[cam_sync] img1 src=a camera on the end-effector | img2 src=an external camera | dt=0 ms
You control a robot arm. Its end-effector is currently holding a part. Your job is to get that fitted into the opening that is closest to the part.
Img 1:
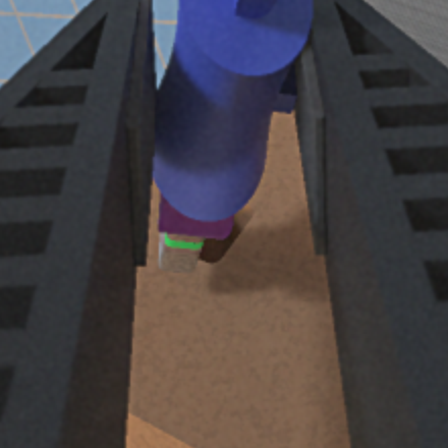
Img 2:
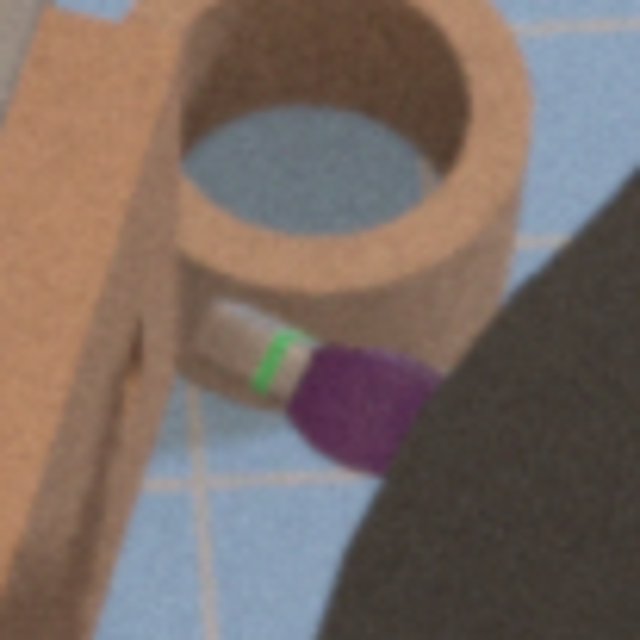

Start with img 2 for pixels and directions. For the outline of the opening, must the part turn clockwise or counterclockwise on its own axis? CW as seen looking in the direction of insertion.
clockwise
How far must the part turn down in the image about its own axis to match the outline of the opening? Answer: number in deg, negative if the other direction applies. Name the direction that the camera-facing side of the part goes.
-31
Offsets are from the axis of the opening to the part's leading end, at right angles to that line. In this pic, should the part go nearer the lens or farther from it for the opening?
Farther
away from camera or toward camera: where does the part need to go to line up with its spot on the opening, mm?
away from camera, 5.6 mm
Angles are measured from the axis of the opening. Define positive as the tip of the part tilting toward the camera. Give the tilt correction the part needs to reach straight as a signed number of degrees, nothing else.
6
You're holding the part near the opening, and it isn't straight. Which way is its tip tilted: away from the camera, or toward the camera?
away
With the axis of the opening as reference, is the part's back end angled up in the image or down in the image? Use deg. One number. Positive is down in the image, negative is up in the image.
13
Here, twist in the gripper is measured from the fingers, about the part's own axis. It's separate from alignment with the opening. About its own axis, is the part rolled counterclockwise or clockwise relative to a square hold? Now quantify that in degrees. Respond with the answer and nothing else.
2° clockwise
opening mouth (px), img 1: (217, 228)
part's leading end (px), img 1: (177, 240)
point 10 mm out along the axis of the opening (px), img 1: (214, 158)
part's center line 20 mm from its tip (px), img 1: (214, 108)
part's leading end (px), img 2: (212, 329)
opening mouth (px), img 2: (133, 371)
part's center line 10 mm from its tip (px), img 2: (362, 403)
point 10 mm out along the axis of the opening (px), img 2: (294, 410)
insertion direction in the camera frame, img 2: [-0.96, -0.24, 0.15]
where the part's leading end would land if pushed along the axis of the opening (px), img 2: (135, 310)
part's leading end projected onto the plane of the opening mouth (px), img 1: (179, 273)
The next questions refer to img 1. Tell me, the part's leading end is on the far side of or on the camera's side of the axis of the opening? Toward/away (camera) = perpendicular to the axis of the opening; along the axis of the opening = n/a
camera's side
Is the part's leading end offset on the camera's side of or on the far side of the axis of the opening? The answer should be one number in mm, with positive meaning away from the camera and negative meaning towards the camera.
-5.2
